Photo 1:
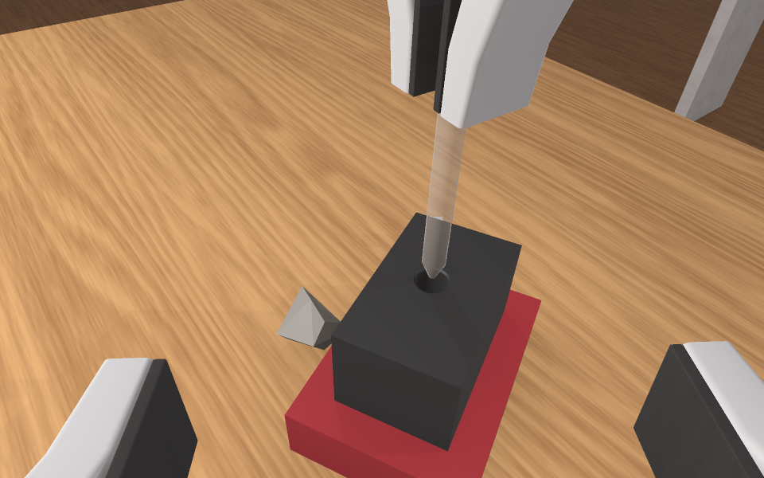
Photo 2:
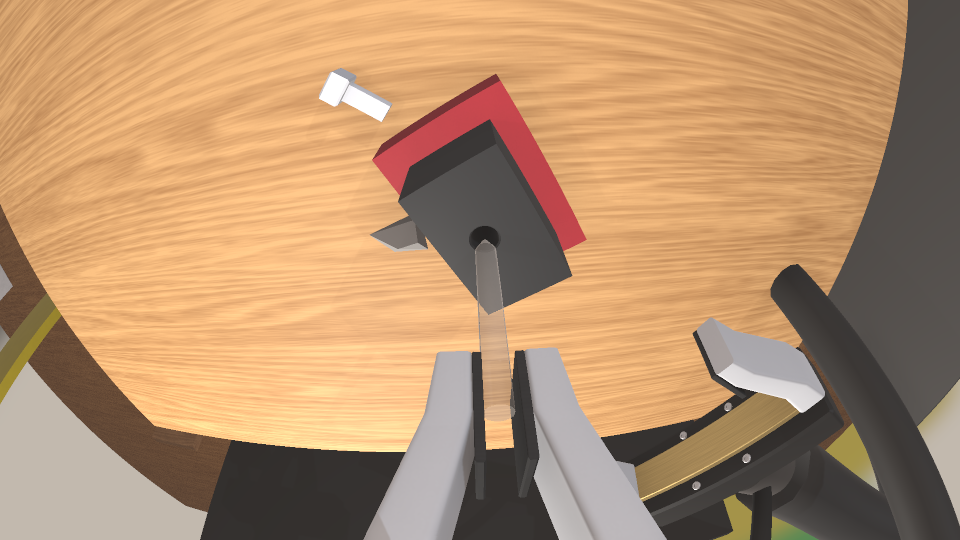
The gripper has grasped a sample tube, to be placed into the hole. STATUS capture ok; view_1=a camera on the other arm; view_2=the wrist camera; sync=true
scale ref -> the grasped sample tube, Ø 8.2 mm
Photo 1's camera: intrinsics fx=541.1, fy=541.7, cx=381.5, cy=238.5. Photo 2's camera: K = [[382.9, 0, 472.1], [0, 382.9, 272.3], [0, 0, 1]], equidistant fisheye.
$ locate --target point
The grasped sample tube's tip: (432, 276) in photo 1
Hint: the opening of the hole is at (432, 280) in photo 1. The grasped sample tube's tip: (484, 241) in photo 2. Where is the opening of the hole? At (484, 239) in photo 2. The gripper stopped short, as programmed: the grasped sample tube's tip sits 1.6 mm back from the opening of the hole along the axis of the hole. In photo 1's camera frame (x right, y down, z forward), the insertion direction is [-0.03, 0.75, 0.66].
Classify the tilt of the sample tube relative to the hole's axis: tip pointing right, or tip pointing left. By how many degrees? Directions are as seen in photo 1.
0 degrees
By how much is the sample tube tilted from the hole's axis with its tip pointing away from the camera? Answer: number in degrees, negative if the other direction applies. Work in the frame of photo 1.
0
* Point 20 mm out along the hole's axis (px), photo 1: (437, 237)
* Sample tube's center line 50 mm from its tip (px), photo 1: (447, 155)
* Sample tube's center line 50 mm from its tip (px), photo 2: (492, 330)
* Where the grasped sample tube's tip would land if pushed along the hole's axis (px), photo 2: (484, 239)
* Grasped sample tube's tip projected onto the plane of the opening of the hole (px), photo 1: (431, 280)
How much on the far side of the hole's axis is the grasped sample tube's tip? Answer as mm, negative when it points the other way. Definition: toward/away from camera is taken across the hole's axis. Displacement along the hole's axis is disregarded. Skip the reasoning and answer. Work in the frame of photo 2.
0
